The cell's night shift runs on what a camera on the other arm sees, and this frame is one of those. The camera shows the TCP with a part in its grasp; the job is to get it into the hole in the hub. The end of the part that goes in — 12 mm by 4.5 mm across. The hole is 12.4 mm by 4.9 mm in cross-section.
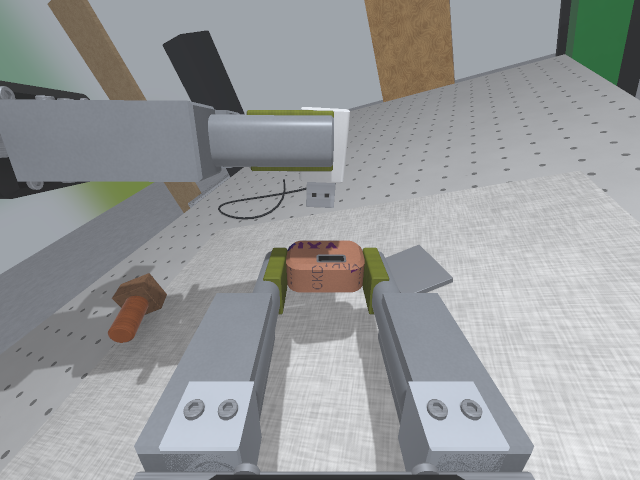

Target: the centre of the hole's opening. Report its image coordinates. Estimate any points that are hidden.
[331, 258]
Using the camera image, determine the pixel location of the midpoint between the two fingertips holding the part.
[331, 140]
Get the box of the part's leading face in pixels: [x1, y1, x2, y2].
[305, 203, 333, 208]
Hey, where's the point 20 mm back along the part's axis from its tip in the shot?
[322, 159]
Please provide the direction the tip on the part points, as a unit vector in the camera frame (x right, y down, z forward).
[-0.05, 0.86, 0.50]
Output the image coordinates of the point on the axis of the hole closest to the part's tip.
[332, 204]
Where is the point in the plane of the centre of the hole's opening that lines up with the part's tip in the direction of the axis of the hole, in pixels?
[319, 259]
